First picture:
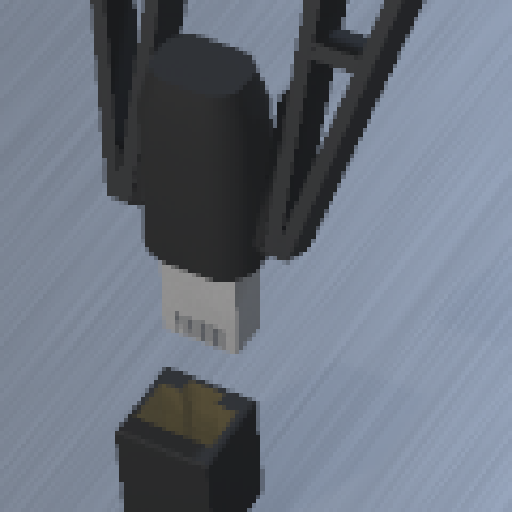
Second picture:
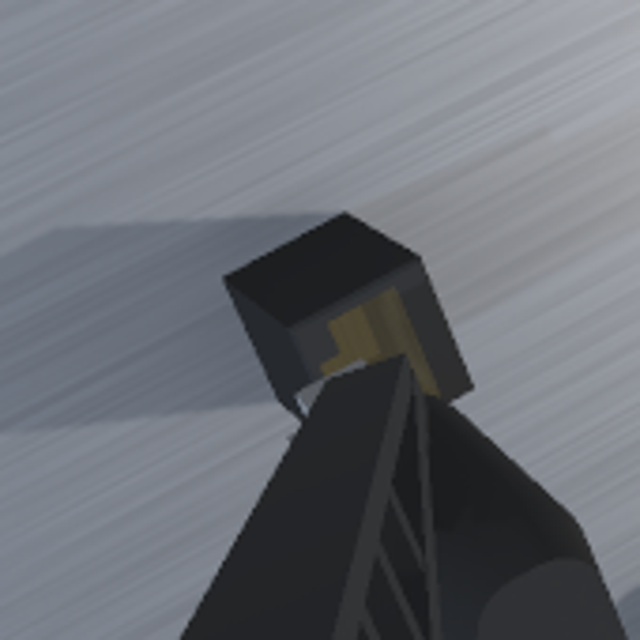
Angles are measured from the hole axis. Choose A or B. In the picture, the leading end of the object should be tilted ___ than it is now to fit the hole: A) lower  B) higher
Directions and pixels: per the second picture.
A

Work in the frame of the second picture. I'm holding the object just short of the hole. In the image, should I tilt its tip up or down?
Down

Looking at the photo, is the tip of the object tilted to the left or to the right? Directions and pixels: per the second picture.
To the right.

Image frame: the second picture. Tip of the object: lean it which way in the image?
Left

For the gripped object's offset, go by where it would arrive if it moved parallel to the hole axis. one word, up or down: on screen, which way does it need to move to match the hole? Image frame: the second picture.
up

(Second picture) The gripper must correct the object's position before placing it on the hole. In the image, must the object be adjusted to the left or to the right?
To the right
